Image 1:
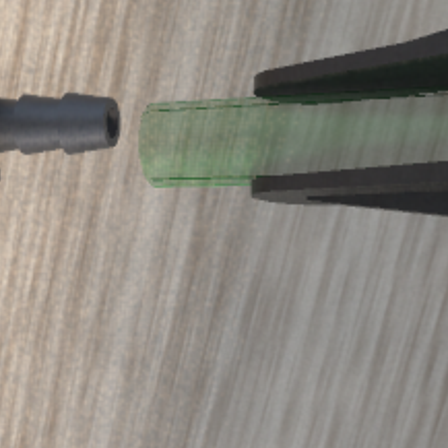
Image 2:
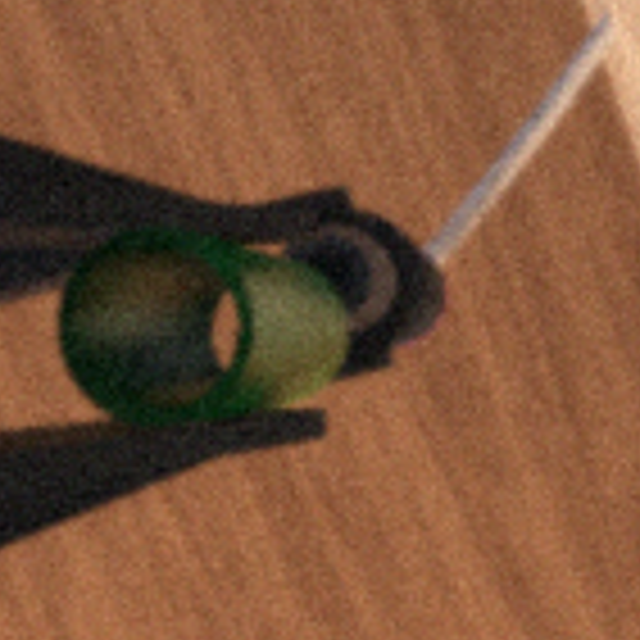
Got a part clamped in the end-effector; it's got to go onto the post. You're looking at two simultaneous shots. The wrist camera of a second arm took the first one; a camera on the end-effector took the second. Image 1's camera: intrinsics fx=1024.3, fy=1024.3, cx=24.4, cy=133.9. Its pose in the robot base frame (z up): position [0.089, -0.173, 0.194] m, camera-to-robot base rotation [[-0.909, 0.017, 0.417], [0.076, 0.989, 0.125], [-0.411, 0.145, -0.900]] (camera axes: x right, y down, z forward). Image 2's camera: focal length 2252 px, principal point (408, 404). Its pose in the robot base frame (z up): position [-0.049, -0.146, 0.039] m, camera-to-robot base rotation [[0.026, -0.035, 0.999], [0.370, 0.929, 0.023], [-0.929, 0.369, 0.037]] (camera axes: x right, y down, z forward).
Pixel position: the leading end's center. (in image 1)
(153, 145)
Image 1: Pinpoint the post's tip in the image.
(112, 122)
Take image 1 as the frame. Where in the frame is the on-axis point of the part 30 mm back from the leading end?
(370, 136)
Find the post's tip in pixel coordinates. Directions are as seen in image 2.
(327, 278)
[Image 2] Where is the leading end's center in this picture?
(274, 332)
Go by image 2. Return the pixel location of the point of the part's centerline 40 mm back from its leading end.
(179, 327)
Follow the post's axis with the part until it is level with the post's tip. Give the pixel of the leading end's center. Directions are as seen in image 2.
(283, 331)
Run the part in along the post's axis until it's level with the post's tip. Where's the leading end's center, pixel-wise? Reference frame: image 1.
(101, 145)
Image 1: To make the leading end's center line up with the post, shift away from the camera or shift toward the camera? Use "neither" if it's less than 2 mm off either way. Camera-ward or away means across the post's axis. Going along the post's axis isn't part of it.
Away
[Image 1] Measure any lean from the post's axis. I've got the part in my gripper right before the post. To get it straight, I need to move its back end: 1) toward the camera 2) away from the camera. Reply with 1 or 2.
2
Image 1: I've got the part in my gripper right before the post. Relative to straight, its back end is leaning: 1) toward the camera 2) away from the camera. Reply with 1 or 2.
1
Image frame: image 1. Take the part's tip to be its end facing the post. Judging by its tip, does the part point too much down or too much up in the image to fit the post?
down
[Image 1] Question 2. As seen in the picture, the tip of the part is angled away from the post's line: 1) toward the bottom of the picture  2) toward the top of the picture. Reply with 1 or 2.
1
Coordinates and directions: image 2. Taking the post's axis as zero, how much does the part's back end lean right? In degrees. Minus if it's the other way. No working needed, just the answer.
-3
